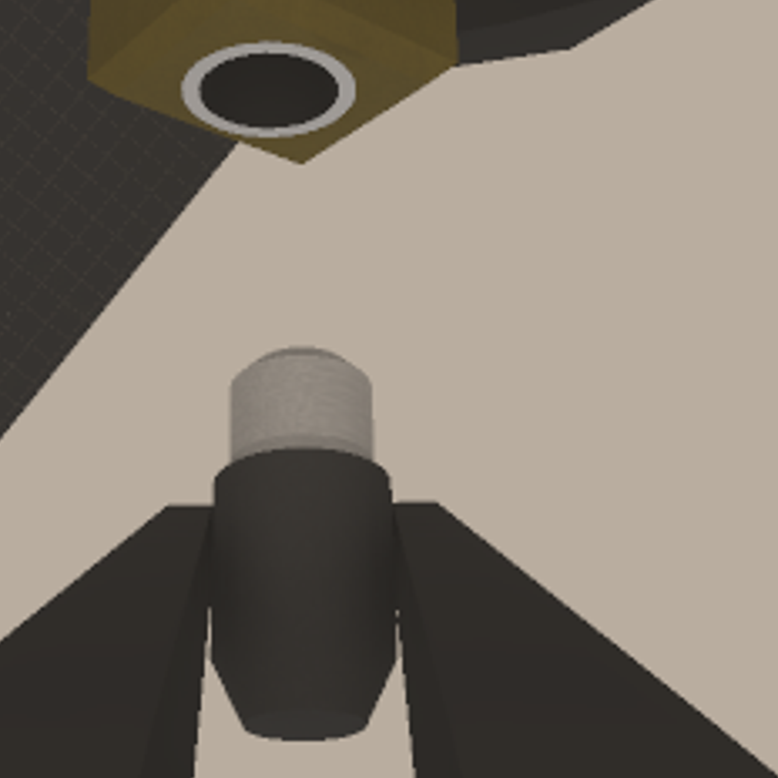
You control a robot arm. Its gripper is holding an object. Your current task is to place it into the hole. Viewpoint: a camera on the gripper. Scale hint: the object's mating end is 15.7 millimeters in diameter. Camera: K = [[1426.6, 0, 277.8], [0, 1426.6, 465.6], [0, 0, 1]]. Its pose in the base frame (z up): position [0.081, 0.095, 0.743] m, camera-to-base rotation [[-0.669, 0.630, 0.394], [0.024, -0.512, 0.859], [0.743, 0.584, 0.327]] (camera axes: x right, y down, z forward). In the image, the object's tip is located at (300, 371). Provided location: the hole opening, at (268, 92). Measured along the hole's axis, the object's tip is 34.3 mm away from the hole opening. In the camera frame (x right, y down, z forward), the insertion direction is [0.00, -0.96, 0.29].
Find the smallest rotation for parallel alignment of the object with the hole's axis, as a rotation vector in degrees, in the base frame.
[-5, 0, 6]
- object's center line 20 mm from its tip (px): (302, 537)
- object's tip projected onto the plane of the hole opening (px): (298, 100)
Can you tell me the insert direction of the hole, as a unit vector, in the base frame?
[-0.49, 0.74, -0.47]
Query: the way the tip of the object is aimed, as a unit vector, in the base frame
[-0.40, 0.83, -0.40]
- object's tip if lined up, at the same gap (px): (269, 365)
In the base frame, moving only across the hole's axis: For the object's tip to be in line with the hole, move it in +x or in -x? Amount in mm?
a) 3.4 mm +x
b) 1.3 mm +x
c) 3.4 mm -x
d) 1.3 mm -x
b
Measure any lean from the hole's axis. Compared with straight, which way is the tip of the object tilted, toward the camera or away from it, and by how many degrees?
Away from the camera, 8°
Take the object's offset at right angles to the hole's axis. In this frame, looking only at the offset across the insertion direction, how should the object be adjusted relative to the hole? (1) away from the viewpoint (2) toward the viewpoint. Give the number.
2
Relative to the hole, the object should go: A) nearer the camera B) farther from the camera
A
